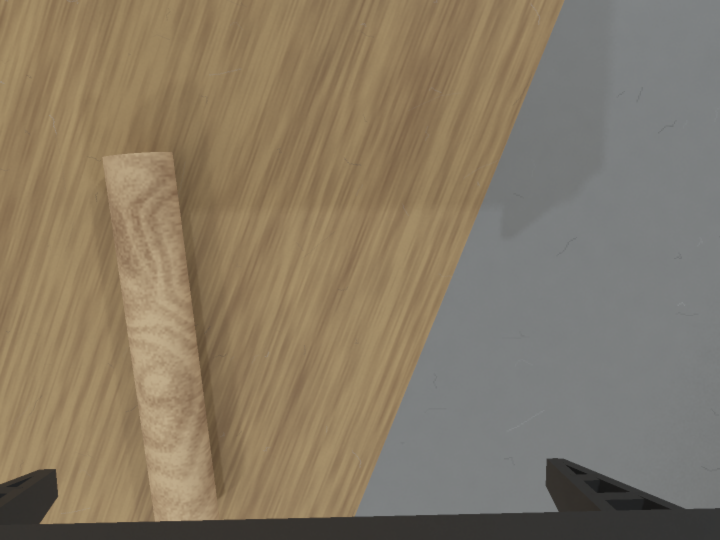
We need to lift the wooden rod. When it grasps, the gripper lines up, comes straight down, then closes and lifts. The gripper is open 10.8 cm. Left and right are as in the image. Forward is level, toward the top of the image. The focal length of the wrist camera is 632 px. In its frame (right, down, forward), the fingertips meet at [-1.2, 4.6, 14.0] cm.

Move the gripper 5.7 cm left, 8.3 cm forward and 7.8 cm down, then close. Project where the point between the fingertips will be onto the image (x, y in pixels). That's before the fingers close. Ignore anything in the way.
[137, 122]

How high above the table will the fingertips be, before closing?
1.0 cm

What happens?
The fingers miss it, and close on air.
